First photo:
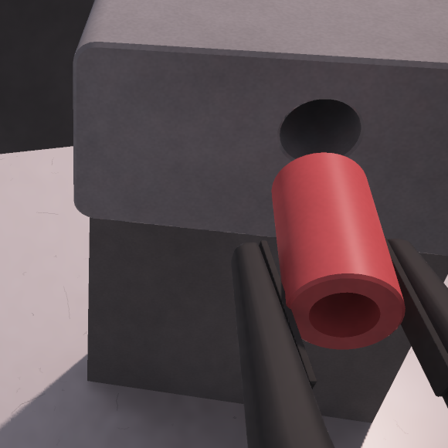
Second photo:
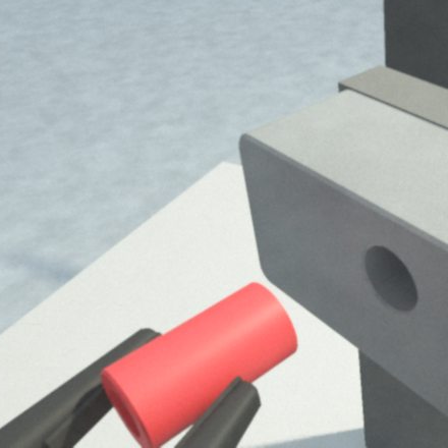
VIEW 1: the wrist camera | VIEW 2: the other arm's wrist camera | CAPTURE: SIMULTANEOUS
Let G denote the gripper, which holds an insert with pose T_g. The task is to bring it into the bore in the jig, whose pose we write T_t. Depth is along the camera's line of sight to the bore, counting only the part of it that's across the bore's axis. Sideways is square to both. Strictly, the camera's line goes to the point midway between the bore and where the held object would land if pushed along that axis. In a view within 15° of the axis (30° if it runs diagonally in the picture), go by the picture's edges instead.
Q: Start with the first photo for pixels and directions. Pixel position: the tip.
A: [318, 189]

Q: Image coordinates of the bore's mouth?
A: [319, 133]

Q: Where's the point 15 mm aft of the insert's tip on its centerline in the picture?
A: [330, 248]

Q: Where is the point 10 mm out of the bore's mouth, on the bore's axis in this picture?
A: [326, 161]

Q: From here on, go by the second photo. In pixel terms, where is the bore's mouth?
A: [388, 280]

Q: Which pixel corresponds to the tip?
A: [271, 318]

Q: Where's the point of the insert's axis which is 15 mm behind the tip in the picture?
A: [200, 364]

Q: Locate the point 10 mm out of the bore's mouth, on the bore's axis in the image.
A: [353, 304]

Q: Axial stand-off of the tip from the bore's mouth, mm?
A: 26.0 mm

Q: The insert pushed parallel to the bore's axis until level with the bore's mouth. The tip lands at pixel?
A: [372, 253]

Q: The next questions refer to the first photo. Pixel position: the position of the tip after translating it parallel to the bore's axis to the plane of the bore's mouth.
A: [302, 112]

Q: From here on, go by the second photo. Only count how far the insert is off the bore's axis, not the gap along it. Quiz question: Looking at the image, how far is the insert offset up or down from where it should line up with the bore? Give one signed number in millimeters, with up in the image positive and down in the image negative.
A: +6.4 mm

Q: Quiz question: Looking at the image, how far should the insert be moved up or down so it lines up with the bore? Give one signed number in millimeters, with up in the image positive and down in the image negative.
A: -6.4 mm

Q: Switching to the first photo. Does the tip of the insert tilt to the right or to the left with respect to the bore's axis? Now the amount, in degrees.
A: 0°
